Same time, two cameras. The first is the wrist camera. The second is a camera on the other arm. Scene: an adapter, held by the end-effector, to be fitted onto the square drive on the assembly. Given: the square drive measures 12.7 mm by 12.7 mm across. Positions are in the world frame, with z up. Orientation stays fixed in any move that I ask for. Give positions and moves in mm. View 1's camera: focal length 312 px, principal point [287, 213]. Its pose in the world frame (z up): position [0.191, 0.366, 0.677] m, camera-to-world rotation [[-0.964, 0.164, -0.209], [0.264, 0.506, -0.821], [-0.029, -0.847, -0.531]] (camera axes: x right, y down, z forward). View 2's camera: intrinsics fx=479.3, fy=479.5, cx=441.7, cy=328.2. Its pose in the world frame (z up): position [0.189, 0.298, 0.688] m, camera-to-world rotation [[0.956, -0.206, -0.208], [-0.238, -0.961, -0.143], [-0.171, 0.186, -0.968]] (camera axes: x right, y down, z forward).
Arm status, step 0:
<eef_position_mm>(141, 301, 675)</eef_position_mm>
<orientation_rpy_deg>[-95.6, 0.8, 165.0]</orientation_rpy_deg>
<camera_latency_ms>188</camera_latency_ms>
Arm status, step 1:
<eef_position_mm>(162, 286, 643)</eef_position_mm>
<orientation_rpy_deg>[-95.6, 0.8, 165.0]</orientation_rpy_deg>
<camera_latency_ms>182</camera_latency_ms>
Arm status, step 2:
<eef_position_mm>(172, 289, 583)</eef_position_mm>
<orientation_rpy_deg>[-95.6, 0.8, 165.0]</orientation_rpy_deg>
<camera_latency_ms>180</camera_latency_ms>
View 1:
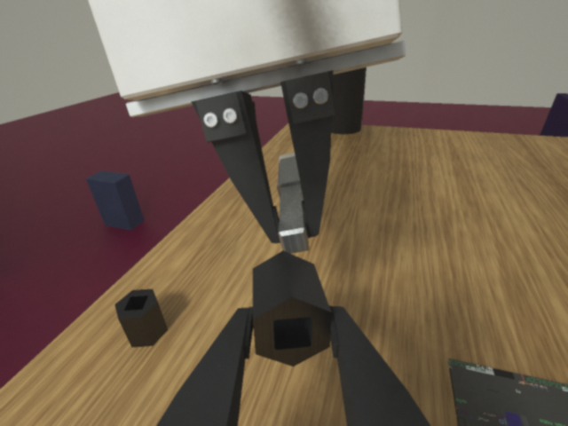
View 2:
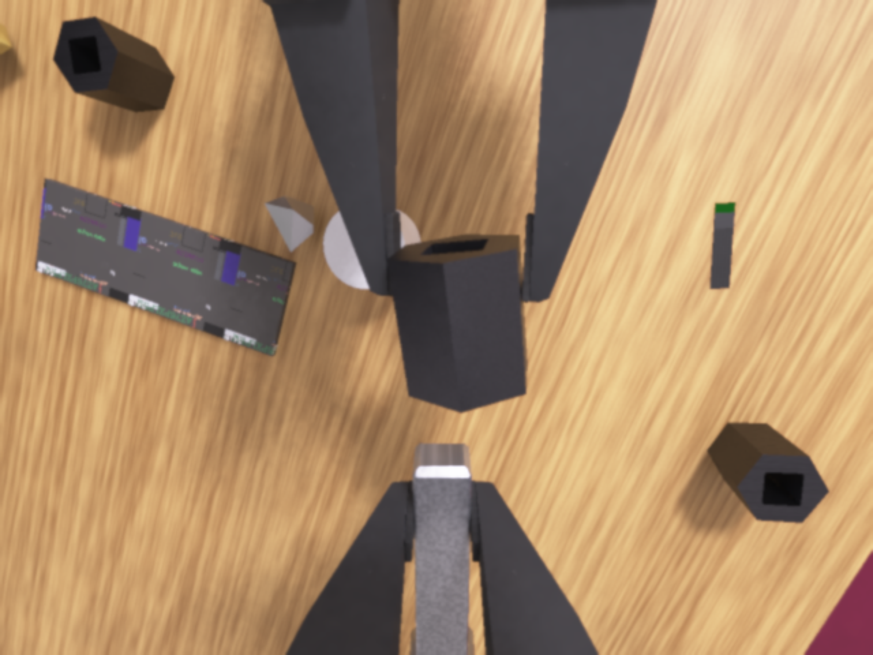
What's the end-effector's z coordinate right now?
583 mm
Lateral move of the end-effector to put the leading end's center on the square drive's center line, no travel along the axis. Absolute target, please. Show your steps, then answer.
Now at (172, 289, 583)
Move by (-5, 0, 10)
x: 172 - 5 = 167
y: 289 + 0 = 289
z: 583 + 10 = 593
=> (167, 289, 593)
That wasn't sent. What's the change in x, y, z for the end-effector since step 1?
(10, 3, -60)
